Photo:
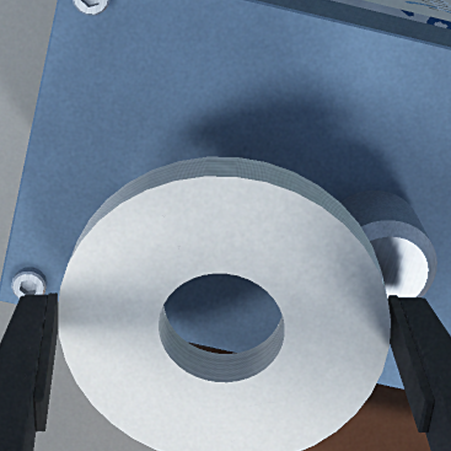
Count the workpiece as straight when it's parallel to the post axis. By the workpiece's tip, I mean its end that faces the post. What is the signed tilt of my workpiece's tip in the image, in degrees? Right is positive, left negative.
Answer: 4°
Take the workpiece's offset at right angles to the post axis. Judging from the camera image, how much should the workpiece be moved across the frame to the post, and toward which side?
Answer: 27.4 mm toward the right
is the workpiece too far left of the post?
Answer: yes
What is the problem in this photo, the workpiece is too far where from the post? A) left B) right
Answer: A
